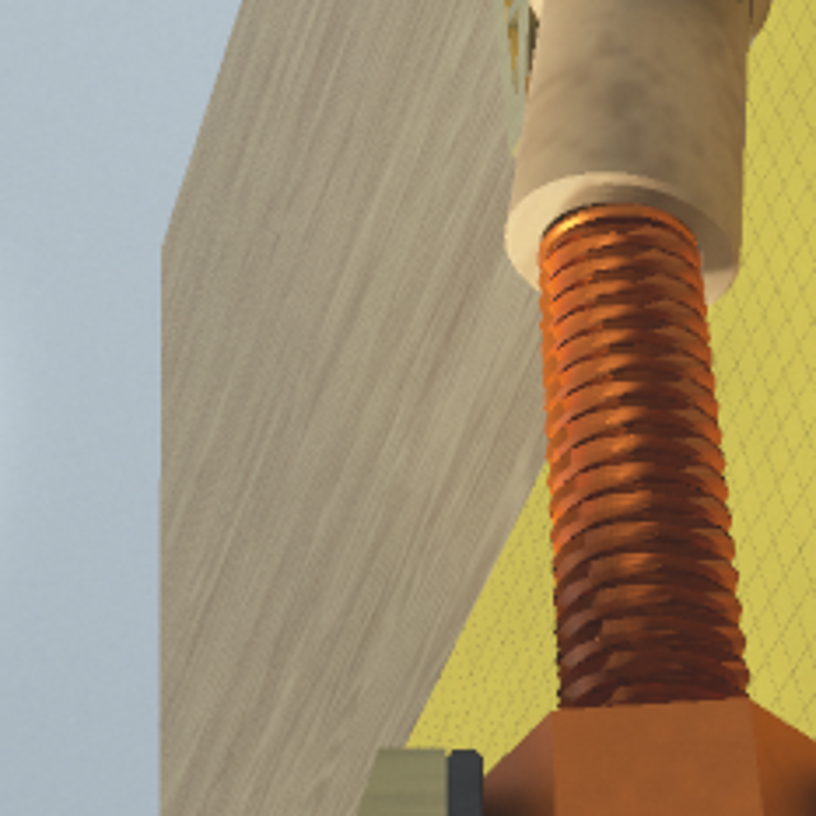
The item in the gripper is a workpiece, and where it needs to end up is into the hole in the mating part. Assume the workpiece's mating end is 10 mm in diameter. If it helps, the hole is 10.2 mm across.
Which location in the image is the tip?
[618, 248]

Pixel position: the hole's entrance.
[621, 255]

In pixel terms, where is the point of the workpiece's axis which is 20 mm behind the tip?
[644, 574]

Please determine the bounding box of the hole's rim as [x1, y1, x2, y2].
[539, 202, 704, 306]

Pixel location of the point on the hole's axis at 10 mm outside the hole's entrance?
[607, 399]

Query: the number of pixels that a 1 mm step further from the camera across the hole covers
10.0

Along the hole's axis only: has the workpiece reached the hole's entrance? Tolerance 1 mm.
Yes

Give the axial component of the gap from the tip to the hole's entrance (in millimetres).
0.9 mm

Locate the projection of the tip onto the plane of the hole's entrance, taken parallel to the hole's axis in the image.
[619, 236]

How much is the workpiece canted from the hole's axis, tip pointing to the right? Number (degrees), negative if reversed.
-9

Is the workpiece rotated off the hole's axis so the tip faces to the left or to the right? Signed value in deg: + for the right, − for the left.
-9

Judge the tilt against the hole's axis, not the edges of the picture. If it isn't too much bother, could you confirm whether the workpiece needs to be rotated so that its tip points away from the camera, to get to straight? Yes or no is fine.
Yes

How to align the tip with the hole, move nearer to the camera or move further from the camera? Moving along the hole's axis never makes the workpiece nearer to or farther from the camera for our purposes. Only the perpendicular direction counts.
Further

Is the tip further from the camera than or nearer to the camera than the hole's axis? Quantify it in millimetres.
Nearer, 1.9 mm
